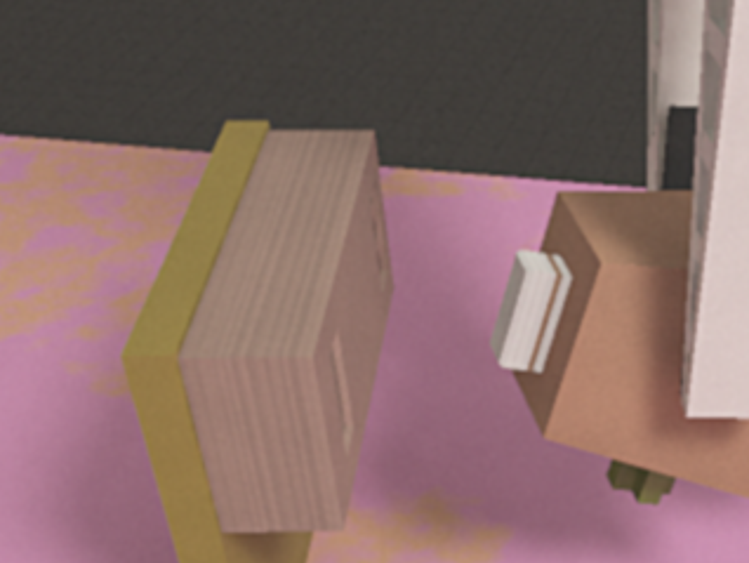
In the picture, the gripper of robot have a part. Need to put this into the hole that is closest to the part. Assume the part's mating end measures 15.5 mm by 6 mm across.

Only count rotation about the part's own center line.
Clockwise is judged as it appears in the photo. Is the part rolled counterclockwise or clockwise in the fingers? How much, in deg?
5.5° clockwise
